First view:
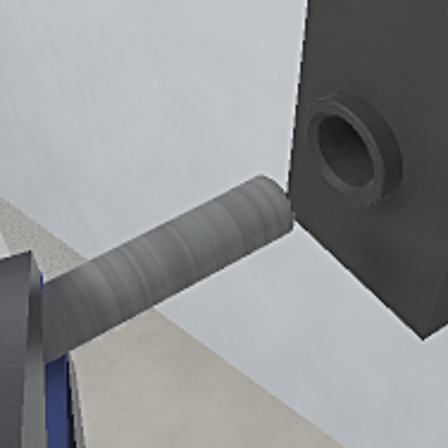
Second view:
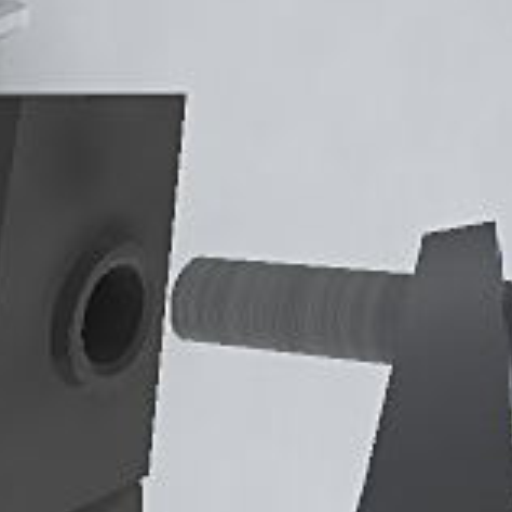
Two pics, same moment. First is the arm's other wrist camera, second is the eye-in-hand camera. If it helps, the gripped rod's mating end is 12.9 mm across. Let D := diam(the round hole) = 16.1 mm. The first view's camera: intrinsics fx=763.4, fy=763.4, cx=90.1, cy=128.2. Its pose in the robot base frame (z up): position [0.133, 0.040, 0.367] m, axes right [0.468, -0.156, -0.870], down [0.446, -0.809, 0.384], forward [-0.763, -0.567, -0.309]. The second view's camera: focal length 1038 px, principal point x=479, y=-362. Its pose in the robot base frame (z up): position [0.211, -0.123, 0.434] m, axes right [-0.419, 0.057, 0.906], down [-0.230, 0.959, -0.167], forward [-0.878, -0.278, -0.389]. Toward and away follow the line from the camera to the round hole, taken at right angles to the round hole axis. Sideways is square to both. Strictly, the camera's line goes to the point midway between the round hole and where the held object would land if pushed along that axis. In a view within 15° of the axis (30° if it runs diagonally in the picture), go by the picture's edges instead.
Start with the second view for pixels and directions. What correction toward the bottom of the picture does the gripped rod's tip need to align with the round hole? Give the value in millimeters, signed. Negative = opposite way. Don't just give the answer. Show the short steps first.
Tip at x=190, y=297, round hole at x=119, y=314
Gap along the axis ≈ 16.6 mm
Pushed straight in, it lands at x=120, y=290
Its miss has a component of 24.2 px toward the top of the picture
Scale that way ≈ 6.49 px/mm
Offset = 24.2 / 6.49 = 3.7 mm
Final answer: +3.7
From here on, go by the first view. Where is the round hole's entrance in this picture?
x=339, y=154
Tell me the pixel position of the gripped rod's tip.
x=275, y=203
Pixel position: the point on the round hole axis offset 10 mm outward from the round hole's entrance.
x=300, y=174
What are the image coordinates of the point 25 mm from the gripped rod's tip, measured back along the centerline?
x=171, y=257
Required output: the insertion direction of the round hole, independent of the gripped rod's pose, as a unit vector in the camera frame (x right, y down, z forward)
[0.87, -0.38, 0.31]
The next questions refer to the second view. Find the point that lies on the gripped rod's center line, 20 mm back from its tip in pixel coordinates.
x=281, y=306
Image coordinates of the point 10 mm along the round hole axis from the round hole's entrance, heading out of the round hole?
x=161, y=319
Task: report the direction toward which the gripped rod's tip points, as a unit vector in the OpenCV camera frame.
[-0.91, 0.17, 0.39]
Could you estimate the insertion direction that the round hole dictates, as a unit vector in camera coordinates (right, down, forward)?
[-0.91, 0.17, 0.39]
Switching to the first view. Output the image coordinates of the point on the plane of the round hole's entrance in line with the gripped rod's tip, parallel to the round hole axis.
x=339, y=169
